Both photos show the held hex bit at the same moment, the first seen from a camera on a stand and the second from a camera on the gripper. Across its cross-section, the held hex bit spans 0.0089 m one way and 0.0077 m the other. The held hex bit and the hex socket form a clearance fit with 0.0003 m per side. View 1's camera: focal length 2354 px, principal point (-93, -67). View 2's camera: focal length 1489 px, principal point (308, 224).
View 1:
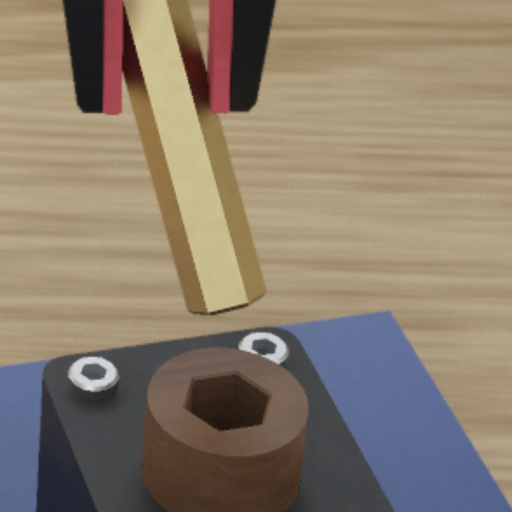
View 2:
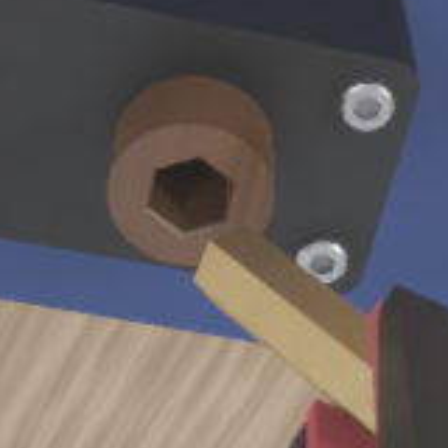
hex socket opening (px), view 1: (227, 400)
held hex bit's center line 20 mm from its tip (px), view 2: (346, 357)
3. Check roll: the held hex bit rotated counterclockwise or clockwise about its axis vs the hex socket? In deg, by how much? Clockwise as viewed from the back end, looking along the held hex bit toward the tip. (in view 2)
clockwise, 15 degrees
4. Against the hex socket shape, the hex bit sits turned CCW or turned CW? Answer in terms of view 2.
CW
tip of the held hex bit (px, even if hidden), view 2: (227, 262)
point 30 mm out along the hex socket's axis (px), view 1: (249, 180)
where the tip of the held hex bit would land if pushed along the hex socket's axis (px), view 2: (229, 211)
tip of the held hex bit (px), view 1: (228, 305)
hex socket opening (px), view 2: (191, 197)
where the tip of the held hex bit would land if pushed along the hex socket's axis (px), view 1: (221, 373)
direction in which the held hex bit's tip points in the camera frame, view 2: [-0.58, -0.42, 0.70]
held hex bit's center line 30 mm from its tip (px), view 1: (156, 42)
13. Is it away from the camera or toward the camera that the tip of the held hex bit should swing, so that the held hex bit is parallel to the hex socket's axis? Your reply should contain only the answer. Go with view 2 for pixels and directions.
toward
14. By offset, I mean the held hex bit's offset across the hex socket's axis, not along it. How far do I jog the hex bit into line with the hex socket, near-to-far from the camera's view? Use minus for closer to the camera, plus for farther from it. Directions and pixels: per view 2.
-1.5 mm
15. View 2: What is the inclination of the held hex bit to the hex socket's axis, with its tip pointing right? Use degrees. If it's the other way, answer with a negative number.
-34
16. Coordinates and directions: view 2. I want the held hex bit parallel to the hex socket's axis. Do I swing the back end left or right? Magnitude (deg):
left, 34 degrees
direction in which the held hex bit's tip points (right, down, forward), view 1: [0.26, 0.96, -0.01]
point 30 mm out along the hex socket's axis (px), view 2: (177, 374)
